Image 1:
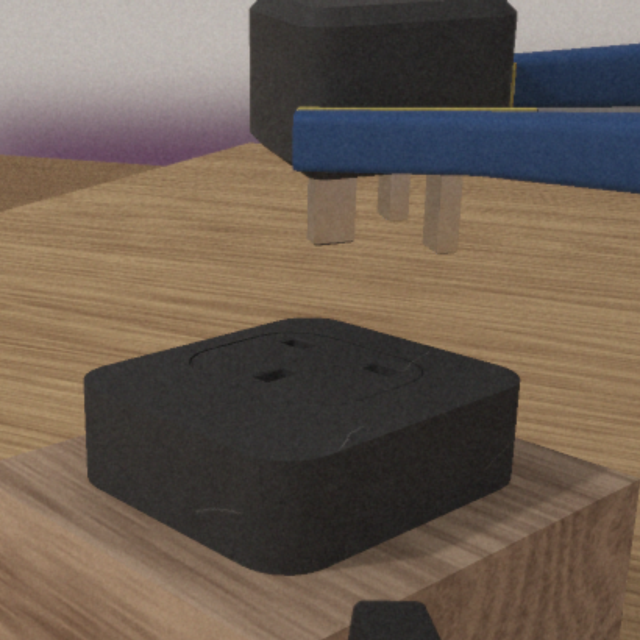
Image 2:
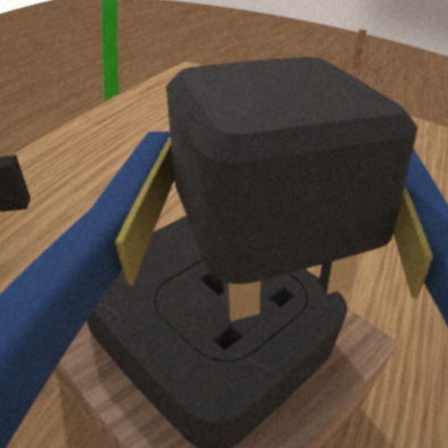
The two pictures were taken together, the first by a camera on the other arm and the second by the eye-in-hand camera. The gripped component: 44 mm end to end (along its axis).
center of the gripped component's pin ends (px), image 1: (368, 238)
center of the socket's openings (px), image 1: (304, 365)
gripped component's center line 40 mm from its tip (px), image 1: (376, 17)
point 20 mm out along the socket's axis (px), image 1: (306, 262)
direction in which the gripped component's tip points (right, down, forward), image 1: [0.03, 0.91, 0.42]
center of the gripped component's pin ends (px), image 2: (273, 270)
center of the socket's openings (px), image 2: (232, 297)
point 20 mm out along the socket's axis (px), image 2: (237, 245)
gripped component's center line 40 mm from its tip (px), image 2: (281, 106)
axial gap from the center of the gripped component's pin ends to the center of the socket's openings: 0.0229 m
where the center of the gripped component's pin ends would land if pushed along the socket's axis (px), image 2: (263, 330)
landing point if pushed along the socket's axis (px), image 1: (363, 353)

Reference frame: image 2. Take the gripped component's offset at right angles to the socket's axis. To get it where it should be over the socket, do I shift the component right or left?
left

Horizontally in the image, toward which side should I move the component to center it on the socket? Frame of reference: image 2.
The left.

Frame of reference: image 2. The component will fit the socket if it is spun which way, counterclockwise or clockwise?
counterclockwise

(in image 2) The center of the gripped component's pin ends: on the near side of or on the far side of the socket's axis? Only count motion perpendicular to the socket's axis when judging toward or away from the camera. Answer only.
near side

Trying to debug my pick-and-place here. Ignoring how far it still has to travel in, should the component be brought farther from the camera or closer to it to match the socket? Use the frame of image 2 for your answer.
Farther

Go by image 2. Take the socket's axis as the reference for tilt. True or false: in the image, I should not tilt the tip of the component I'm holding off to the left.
False

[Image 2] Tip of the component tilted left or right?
Right

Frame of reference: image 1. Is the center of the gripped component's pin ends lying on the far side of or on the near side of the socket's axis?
far side

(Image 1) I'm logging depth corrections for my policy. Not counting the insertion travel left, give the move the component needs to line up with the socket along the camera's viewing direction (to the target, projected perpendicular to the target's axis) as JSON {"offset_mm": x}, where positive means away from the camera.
{"offset_mm": -8.8}
